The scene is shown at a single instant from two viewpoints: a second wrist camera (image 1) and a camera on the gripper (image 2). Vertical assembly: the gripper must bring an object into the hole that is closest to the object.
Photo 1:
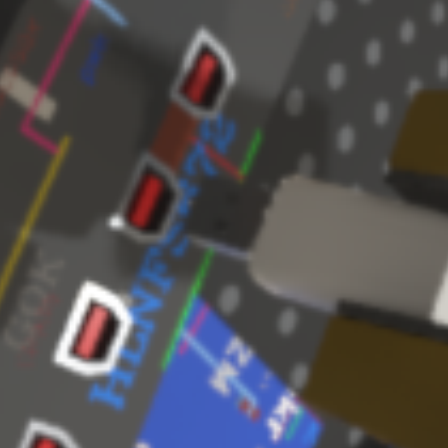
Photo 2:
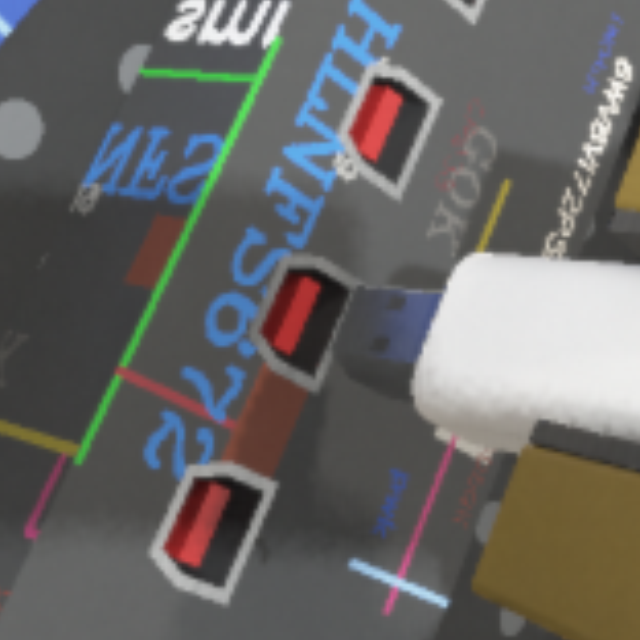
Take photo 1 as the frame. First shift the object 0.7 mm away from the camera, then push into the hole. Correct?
No. That move goes the wrong way. Swing the object's back end 2.6° up in the image and 4.7° toward the camera, pivoting on its leading end. Shift the object 0.7 mm toward the camera. Then guide it straight in.
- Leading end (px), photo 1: (205, 212)
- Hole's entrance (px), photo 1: (151, 202)
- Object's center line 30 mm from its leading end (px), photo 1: (416, 272)
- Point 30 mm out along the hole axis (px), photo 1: (337, 246)
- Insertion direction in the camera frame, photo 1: [-0.85, -0.12, 0.52]
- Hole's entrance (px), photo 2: (303, 316)
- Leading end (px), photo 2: (372, 335)
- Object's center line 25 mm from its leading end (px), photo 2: (605, 366)
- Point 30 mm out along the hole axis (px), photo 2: (581, 372)
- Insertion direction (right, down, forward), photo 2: [-0.80, -0.08, 0.59]
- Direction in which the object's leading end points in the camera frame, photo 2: [-0.76, -0.01, 0.65]
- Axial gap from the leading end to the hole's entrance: 9.1 mm
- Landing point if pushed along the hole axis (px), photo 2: (296, 319)
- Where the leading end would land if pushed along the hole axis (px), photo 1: (155, 200)

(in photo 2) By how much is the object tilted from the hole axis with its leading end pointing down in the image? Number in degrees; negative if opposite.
2.6

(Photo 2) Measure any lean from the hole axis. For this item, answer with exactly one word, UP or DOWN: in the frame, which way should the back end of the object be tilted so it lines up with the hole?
DOWN
